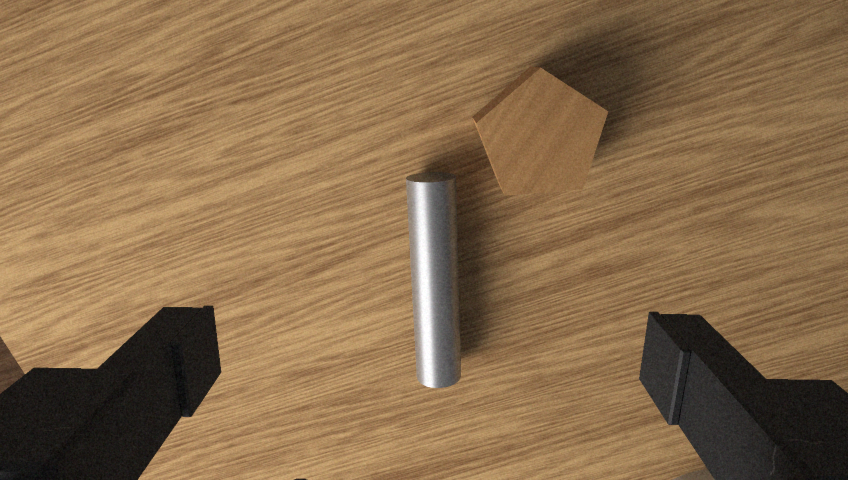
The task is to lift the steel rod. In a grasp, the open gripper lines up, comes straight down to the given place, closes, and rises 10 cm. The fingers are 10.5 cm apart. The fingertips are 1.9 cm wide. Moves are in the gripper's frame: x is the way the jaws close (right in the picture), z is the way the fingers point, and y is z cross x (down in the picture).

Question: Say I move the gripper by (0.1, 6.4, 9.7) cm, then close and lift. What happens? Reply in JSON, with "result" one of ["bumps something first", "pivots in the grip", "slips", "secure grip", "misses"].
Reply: {"result": "secure grip"}

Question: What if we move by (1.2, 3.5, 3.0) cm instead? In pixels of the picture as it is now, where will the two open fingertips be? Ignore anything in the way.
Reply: (303, 392) and (634, 397)

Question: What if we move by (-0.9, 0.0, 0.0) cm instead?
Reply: (180, 338) and (604, 344)
